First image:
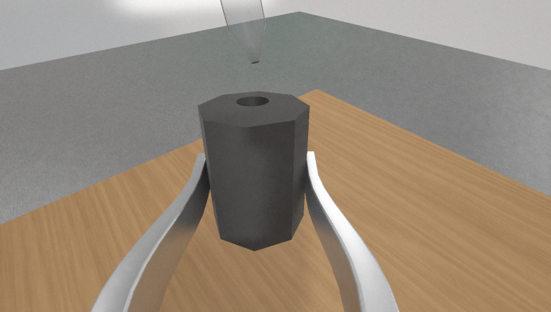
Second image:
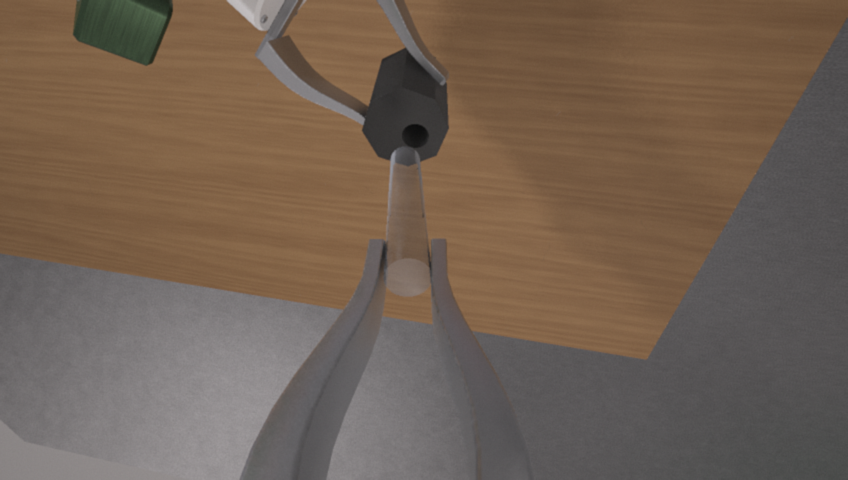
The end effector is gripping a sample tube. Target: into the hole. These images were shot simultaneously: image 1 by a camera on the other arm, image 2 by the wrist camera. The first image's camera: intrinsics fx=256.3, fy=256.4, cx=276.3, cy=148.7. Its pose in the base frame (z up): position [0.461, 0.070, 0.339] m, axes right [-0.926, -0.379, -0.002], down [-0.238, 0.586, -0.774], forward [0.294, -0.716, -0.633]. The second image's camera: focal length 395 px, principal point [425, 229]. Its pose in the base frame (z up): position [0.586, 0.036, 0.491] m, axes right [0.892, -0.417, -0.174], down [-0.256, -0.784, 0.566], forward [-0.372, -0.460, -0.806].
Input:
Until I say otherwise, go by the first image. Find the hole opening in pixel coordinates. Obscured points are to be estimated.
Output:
[252, 101]
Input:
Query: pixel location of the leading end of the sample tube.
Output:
[255, 62]
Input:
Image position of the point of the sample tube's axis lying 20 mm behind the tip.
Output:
[242, 8]
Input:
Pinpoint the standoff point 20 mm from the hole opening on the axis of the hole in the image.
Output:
[250, 55]
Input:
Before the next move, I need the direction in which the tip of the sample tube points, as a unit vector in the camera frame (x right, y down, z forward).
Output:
[0.19, 0.83, 0.52]
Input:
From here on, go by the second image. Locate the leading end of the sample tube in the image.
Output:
[405, 151]
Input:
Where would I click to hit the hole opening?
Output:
[415, 136]
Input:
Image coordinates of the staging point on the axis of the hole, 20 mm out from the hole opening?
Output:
[413, 155]
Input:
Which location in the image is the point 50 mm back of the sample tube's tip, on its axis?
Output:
[406, 193]
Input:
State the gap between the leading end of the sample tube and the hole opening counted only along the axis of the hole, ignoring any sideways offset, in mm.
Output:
18 mm
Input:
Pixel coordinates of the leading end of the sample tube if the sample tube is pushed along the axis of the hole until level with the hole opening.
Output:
[406, 134]
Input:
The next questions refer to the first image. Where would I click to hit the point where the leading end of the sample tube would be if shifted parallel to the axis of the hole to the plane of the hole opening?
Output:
[257, 103]
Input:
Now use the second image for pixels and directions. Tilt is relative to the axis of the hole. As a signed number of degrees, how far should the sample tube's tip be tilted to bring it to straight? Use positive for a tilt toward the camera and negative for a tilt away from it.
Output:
+11°
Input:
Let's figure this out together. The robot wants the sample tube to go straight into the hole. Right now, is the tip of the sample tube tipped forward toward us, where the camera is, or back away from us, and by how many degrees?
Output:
Back away from us, 11 degrees.
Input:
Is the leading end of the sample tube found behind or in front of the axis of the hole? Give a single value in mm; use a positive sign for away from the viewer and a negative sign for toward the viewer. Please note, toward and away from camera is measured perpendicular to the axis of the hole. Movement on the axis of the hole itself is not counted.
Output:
-1
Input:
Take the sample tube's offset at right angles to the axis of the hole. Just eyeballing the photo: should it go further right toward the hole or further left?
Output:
It should go further right.
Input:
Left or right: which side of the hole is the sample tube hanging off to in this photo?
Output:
left
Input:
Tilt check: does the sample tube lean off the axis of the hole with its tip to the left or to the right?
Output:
left
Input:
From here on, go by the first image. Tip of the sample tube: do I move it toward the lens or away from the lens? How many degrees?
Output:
Toward the lens, 3°
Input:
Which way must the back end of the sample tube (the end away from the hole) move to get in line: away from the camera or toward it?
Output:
Away from the camera
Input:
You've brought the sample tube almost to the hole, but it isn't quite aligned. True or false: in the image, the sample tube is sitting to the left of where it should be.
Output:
False
